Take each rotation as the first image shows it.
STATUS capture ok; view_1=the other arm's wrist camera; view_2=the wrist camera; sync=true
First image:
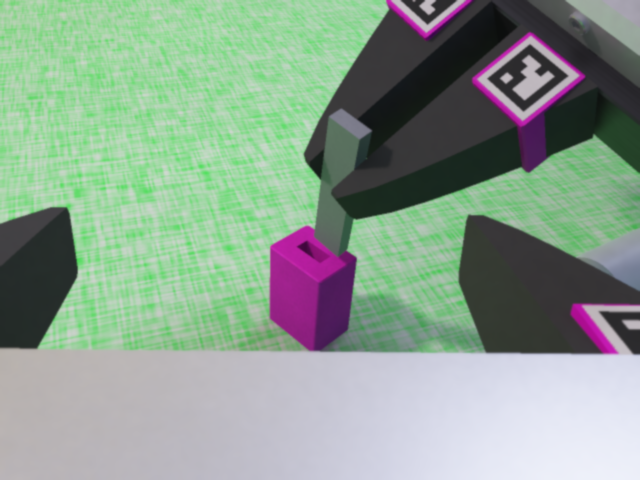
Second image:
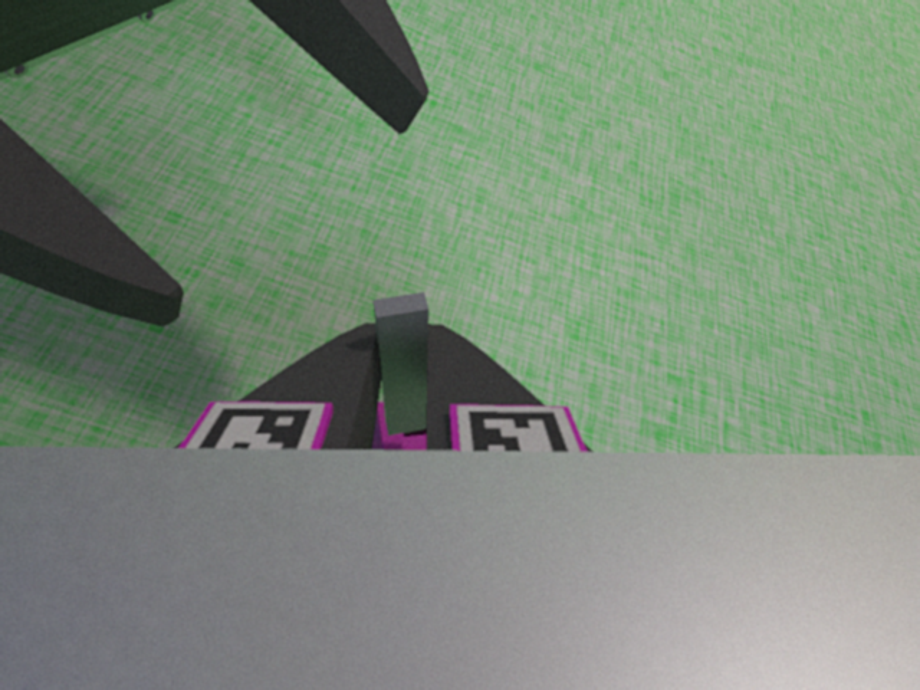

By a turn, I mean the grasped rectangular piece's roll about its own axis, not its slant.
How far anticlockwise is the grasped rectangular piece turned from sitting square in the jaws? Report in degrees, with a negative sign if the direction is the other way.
13
